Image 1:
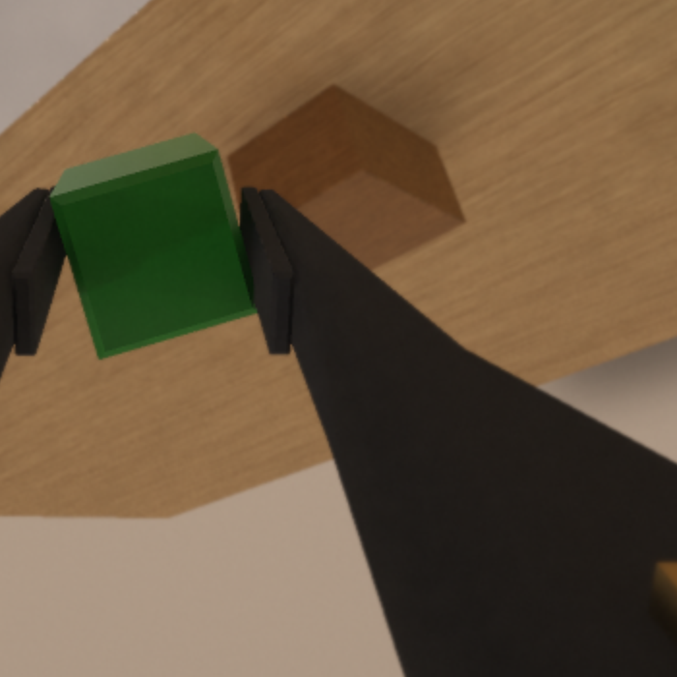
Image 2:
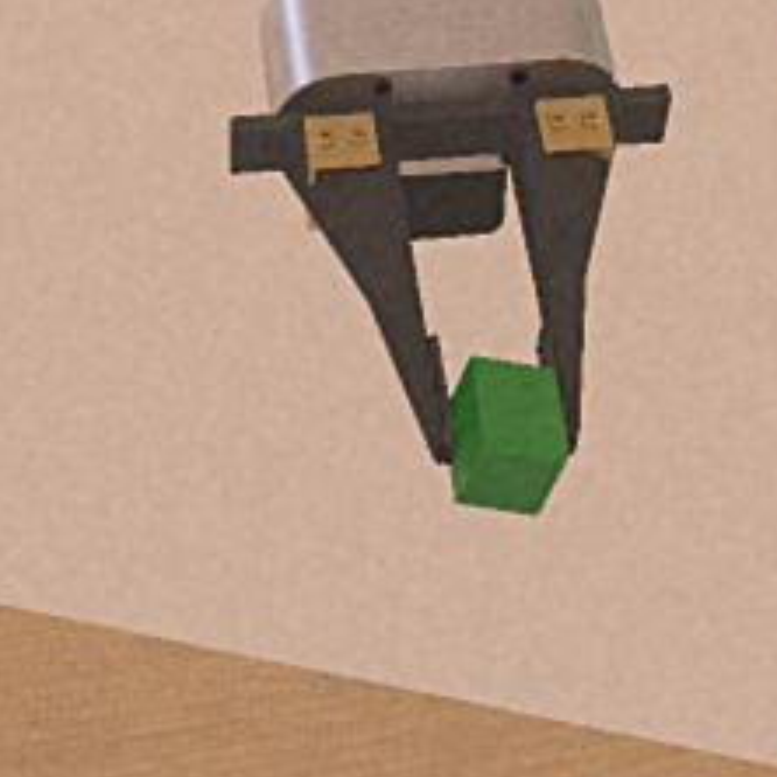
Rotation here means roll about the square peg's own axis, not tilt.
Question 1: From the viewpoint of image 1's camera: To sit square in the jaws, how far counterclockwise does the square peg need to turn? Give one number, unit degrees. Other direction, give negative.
-16
